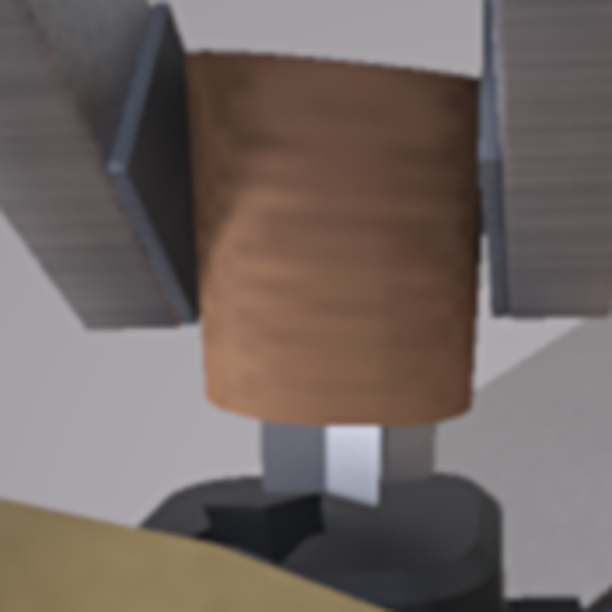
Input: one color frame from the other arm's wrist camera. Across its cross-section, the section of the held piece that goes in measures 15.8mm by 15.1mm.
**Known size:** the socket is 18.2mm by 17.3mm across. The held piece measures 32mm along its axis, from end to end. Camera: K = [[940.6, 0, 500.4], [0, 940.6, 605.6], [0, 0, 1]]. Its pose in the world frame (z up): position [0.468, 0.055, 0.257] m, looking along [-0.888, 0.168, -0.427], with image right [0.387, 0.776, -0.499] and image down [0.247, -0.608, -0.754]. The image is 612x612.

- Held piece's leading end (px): [341, 476]
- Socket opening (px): [269, 525]
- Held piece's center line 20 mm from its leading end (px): [342, 237]
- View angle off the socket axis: 70°
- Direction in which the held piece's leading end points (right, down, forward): [-0.08, 0.90, 0.43]
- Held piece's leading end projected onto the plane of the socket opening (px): [345, 515]

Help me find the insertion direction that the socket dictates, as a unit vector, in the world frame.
[-0.16, -0.45, -0.88]

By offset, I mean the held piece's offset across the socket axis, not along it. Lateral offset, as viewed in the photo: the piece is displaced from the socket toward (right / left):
Right

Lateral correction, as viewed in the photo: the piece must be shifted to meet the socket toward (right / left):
Left

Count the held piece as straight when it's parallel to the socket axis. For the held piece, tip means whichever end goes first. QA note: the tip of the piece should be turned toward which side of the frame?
Right

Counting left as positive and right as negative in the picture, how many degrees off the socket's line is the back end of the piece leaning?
-6°

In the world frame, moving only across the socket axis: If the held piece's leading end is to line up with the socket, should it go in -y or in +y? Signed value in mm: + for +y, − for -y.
-6.0

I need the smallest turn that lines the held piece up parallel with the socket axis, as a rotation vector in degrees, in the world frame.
[6, -2, 0]

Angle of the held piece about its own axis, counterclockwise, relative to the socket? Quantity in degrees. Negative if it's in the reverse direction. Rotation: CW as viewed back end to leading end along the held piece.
12
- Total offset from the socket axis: 6.8 mm
